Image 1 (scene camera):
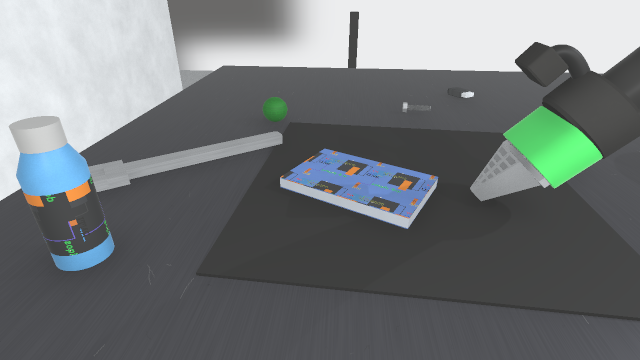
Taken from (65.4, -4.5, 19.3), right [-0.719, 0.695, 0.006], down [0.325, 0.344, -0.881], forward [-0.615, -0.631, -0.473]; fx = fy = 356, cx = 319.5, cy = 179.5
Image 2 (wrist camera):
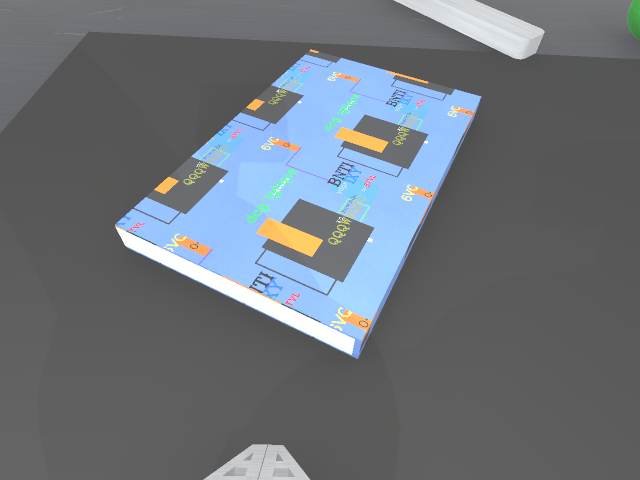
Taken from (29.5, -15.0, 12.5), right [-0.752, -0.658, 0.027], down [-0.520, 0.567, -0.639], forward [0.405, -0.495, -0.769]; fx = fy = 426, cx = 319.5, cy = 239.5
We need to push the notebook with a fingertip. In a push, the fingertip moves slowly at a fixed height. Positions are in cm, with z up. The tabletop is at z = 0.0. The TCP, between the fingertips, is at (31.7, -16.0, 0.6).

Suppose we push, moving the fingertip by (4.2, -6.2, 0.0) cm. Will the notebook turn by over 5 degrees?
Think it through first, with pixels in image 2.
The push goes from (267, 475) to (310, 243).
In image 2, it goes mostly up.
The center of mass is at (327, 161).
The push's line passes through the center of mass.
Pushing up, through the center of mass, slides it with almost no turn.
Answer: No
